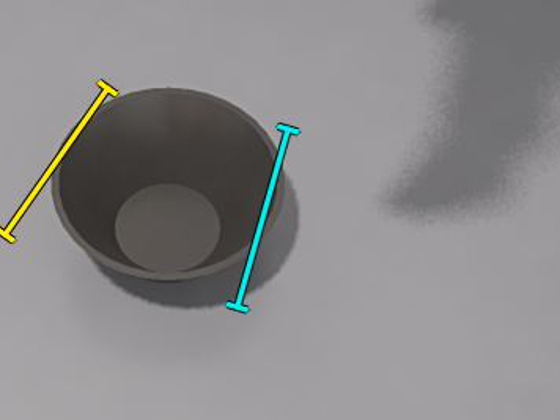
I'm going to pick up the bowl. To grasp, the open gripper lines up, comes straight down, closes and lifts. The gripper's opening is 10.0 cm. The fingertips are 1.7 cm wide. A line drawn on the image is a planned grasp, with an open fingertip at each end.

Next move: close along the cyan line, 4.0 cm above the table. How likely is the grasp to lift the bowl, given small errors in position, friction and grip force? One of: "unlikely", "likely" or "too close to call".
unlikely
